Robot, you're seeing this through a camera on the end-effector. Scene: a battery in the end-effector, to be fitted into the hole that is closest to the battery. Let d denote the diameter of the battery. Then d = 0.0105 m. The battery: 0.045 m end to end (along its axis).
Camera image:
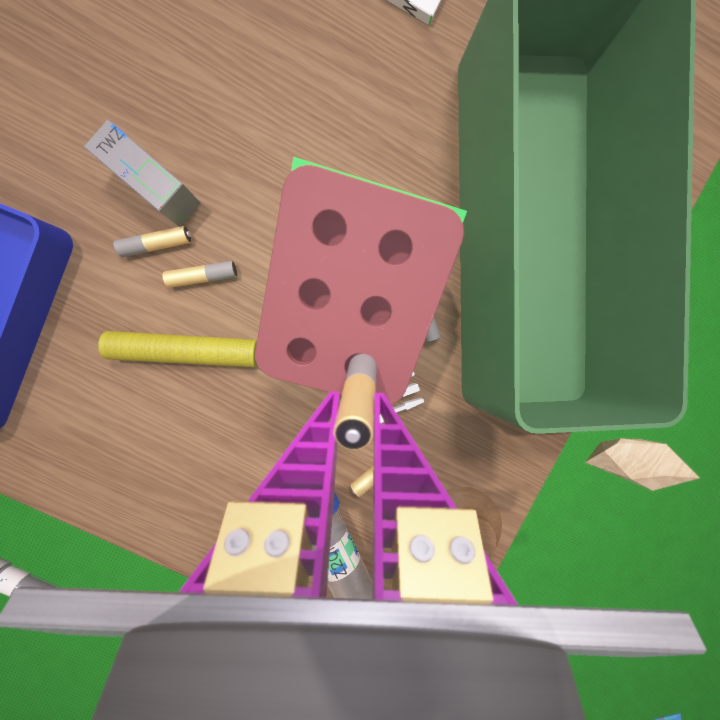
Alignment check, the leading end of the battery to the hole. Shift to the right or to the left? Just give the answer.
left
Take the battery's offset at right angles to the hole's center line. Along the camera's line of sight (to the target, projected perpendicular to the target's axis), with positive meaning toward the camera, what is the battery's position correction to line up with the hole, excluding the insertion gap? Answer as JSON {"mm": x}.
{"mm": -0.7}
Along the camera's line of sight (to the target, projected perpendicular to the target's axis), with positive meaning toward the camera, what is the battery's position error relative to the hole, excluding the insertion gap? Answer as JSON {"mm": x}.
{"mm": 0.7}
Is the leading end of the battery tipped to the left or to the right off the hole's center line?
right
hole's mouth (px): [359, 367]
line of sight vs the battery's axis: 24.3 degrees
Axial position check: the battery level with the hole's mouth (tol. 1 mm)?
yes
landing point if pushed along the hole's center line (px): [362, 366]
